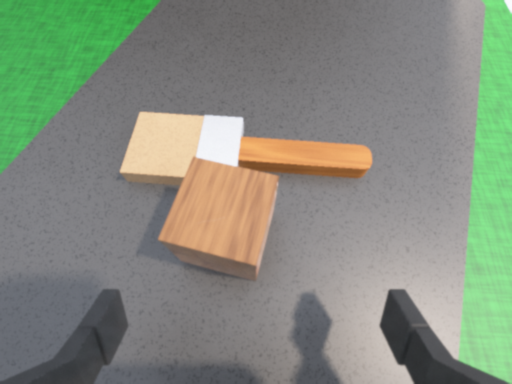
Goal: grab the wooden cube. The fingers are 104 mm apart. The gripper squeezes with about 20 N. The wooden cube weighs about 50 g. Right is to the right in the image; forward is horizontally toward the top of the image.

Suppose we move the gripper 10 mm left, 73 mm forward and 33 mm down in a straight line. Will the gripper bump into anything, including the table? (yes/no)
yes
